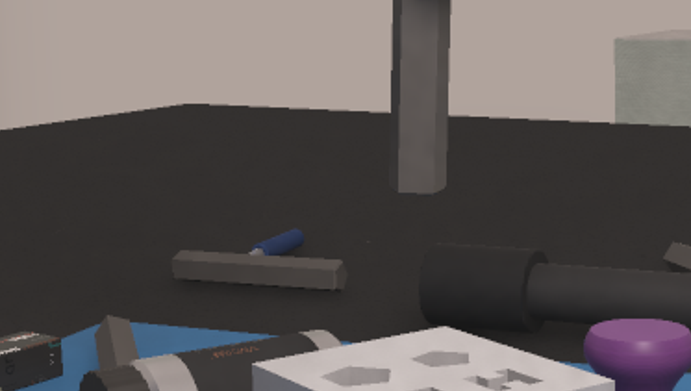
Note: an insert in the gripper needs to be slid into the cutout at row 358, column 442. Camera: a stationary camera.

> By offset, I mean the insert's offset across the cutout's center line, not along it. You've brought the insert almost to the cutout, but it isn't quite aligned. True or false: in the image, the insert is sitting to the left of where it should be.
True
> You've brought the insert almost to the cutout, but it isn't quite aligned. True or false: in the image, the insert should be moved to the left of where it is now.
False
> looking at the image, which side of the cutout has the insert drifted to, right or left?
left
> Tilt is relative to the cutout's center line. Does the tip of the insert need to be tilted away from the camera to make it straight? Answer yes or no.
no
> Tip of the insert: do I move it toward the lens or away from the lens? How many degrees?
Toward the lens, 3°
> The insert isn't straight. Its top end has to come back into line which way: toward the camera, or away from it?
away
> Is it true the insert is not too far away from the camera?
No
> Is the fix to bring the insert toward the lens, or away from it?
Toward the lens, 8.2 mm.
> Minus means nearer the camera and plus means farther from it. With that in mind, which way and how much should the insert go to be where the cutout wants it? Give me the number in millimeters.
-8.2 mm
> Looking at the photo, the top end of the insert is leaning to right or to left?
right
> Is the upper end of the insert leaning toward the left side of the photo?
No
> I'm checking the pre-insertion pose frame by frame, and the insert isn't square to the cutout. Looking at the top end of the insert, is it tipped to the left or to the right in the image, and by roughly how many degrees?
To the right, about 3°
